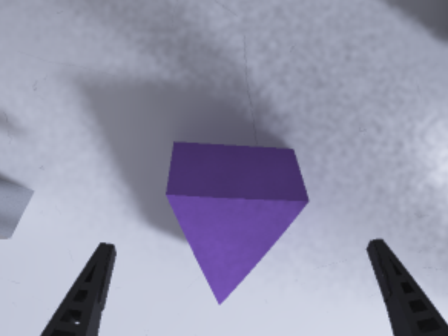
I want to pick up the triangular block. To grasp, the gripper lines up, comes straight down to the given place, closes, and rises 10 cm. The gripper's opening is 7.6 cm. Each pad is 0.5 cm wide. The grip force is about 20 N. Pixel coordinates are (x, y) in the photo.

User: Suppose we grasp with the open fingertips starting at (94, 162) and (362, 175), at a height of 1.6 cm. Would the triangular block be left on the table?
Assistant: Yes.
